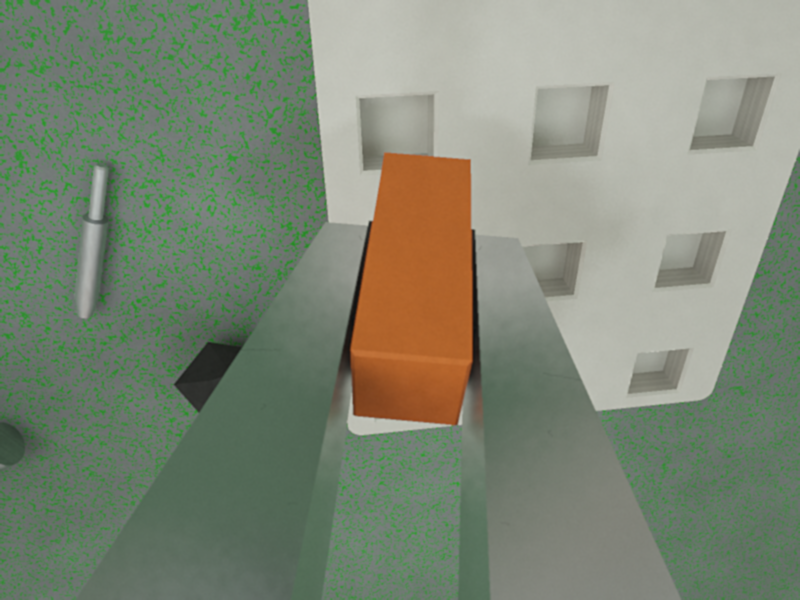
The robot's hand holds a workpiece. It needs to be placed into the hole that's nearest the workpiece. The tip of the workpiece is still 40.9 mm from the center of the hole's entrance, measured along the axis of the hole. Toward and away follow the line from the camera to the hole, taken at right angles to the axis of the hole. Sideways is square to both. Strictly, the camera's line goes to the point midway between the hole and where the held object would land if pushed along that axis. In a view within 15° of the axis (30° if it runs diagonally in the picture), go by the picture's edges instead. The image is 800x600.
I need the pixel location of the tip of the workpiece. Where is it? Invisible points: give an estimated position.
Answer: x=424, y=189

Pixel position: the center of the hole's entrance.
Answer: x=398, y=134

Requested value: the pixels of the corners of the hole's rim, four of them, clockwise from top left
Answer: x=359, y=99, x=435, y=95, x=434, y=167, x=363, y=172

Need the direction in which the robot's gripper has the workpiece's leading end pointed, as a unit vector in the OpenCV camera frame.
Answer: [0.08, -0.73, 0.68]

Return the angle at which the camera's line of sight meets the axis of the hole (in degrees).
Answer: 19 deg

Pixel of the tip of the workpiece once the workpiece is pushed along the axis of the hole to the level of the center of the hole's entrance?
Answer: x=398, y=122

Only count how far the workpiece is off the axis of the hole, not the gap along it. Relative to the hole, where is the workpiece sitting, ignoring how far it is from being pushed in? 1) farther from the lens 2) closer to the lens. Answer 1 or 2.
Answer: 2

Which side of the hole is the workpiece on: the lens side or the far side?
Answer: the lens side

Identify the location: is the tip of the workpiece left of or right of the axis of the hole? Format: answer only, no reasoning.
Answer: Right

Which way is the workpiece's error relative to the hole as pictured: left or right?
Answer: Right

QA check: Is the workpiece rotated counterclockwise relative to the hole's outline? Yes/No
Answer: No

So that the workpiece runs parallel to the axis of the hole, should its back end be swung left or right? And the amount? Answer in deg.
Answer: Right, 15 deg

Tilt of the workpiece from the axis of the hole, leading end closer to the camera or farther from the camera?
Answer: Closer

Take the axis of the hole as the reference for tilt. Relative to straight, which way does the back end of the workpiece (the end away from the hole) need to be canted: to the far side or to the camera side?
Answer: Camera side

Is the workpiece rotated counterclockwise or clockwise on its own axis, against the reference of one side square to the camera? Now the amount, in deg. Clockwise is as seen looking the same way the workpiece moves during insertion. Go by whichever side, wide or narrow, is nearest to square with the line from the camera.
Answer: 0 deg
